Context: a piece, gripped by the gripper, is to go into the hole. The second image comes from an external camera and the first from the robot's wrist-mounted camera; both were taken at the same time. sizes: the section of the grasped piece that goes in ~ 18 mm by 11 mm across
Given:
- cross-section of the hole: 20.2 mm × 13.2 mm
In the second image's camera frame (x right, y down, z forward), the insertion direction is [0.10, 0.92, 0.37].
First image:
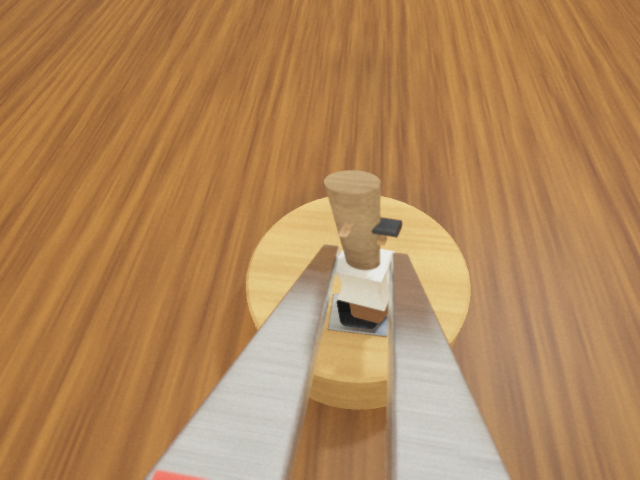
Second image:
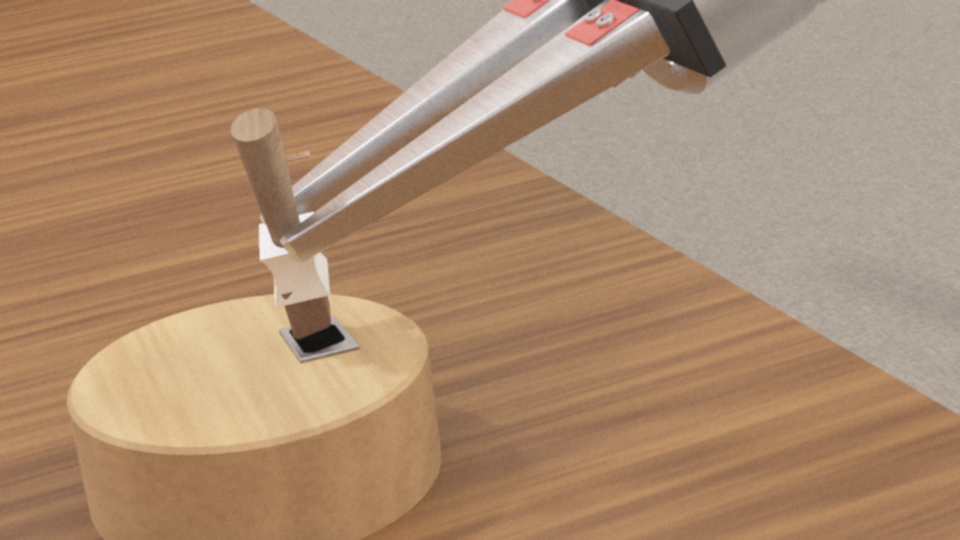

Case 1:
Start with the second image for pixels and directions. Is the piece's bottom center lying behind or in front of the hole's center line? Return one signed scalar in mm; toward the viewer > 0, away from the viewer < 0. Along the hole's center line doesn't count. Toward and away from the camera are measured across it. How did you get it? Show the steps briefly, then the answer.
The second image: bottom at (312, 318), hole at (318, 336)
The first image: bottom at (370, 310), hole at (359, 313)
Let g be the gap along the axis, d the offset away from the second image's camera, and s the offset to the right in the second image
s ≈ -0.9 mm
In the second image it looks 5.2 mm out along the axis: 0.92 g + 0.4 d = 5.2
In the first image it looks 4.4 mm across the axis (right is positive): 0.96 d - 0.27 s = 4.4
Solving: g = 3.8 mm, d = 4.3 mm
Answer: -4.3

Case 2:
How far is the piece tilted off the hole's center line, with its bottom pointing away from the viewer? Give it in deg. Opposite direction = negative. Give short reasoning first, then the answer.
If it were straight, the piece would be seen about 67° from end-on
It's seen about 58° from end-on
Its tail end leans 67 - 58 = 9° toward the viewer, so its bottom points away from the viewer
Answer: 9

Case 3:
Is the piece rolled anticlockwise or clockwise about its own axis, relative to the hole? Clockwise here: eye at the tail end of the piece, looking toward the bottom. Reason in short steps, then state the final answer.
Across its bottom, its midline runs from (294, 323) to (330, 314)
Matched to the hole, that would run from (295, 325) to (329, 312)
So it's rolled about 15° clockwise
Answer: Clockwise

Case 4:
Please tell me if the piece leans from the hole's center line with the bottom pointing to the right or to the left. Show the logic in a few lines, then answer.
Bottom at (312, 318)
50 mm back along its center line: (266, 167)
If it were straight, that would be at (287, 151)
The difference has a component of 22.6 px to the left
At about 3.72 px/mm, that's 22.6 / 3.72 = 6.1 mm
Its tail end leans asin(6.1 / 50) = 7° that way, so its bottom points to the right
Answer: Right
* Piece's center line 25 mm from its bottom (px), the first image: (363, 267)
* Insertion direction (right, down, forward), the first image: [0.06, 0.61, 0.79]
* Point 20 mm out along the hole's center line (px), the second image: (308, 271)
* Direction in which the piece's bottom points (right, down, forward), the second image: [0.19, 0.82, 0.53]
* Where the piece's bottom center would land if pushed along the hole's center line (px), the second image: (314, 331)
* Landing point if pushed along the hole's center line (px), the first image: (369, 314)

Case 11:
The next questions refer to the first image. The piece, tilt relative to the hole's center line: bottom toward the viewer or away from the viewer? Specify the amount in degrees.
9° toward

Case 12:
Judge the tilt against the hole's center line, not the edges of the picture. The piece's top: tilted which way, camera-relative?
Away from the camera.
